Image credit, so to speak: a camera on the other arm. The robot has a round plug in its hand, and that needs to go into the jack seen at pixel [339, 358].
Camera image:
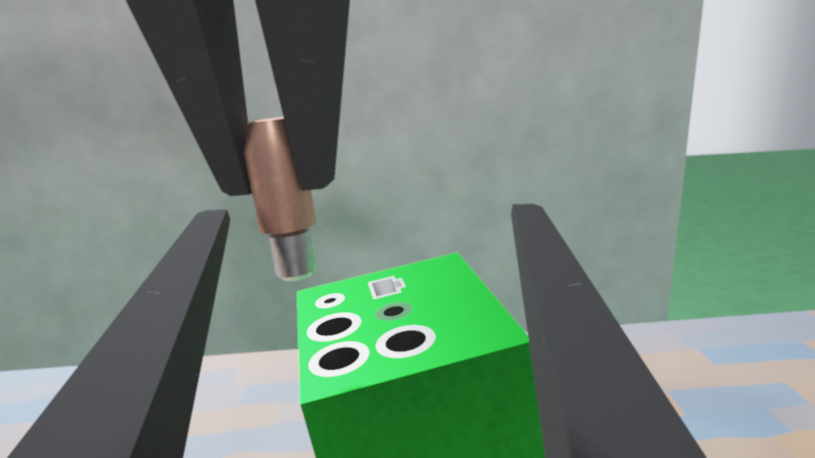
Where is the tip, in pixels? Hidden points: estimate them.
(297, 276)

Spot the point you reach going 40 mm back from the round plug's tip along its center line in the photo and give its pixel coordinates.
(269, 126)

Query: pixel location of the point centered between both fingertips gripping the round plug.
(278, 191)

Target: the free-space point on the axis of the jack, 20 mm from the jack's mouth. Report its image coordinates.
(322, 293)

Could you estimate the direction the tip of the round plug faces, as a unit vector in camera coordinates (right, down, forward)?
[0.12, 0.96, 0.25]

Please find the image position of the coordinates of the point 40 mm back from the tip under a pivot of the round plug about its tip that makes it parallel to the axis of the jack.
(258, 129)

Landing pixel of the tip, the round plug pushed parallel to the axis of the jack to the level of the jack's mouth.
(318, 355)

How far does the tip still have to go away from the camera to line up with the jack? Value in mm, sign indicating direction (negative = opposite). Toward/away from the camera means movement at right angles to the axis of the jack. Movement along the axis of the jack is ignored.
-5.0

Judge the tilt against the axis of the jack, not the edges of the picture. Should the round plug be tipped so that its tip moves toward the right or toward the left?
Its tip should move toward the right.

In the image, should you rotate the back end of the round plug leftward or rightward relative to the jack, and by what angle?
Leftward, 4°

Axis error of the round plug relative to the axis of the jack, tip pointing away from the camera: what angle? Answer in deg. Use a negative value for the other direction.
-3
